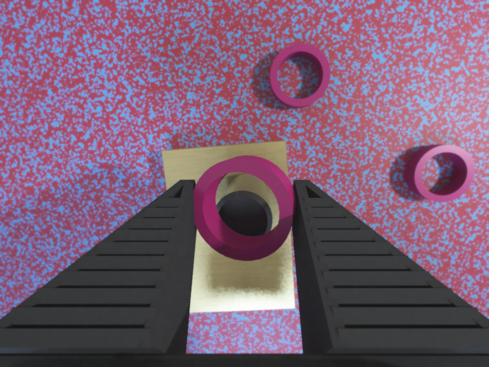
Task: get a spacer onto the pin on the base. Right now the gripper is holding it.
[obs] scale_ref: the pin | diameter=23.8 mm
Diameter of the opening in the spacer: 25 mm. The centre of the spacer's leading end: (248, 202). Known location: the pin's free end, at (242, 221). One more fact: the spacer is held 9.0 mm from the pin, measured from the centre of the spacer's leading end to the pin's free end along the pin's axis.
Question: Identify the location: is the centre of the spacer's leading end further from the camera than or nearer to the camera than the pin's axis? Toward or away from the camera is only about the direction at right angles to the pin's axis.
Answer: nearer
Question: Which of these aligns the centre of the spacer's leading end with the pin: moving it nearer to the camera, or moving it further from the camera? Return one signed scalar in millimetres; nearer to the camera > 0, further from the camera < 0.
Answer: -10.1
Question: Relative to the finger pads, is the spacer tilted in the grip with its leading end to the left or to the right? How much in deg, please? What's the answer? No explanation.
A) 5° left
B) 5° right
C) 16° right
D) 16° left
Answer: C
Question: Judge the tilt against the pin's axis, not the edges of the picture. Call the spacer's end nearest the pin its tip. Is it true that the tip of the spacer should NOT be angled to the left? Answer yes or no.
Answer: no
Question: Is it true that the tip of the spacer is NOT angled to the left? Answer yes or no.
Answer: yes
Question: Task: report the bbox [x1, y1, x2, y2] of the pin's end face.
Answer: [217, 196, 267, 245]
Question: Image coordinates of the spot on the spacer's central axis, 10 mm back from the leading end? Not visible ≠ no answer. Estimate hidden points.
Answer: (240, 210)
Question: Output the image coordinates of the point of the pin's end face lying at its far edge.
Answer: (238, 245)
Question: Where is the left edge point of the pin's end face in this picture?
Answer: (217, 217)
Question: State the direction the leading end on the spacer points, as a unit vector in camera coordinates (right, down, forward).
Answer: [0.28, -0.20, 0.94]
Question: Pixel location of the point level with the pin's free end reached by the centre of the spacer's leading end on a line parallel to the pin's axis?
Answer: (249, 196)
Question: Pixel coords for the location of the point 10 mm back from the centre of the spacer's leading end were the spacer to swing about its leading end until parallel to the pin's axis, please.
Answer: (247, 210)
